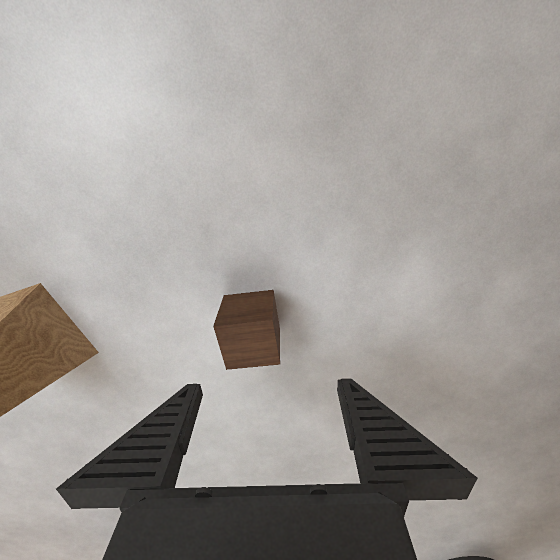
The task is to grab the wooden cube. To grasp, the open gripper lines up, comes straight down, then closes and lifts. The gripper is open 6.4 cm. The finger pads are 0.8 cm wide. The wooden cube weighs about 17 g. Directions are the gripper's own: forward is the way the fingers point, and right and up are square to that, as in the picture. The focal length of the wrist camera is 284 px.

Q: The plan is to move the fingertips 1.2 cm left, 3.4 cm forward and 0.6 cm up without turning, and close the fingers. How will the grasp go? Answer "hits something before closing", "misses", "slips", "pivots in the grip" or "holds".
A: holds

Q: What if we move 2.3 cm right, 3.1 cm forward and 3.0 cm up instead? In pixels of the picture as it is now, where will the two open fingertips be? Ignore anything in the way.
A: (249, 298) and (373, 293)

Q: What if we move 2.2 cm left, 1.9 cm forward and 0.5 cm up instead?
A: (168, 354) and (289, 349)

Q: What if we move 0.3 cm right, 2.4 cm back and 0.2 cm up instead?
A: (193, 433) and (355, 428)

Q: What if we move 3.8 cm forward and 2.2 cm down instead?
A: (222, 364) and (324, 361)

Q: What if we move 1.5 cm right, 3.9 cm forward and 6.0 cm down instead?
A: (252, 403) and (345, 400)

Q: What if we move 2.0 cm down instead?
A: (208, 416) and (335, 413)

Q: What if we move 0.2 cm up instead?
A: (201, 386) and (337, 381)
